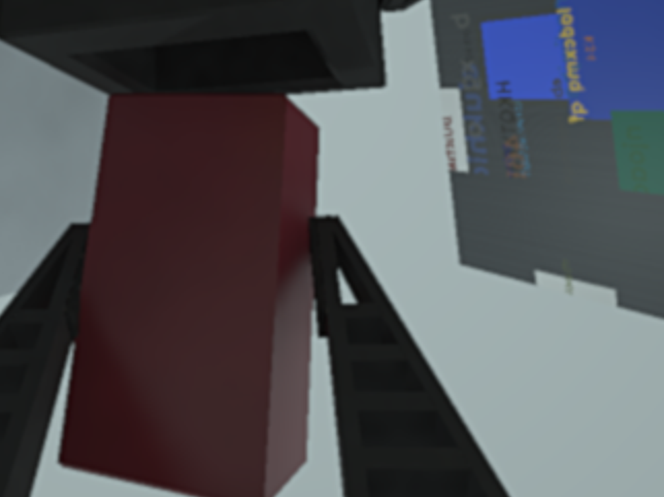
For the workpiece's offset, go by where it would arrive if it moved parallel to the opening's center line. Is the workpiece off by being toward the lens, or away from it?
Away from the lens, 3.1 mm.
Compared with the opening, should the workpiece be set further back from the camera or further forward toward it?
Further forward
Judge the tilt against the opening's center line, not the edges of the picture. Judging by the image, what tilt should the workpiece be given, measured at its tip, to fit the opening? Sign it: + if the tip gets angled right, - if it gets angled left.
-5°
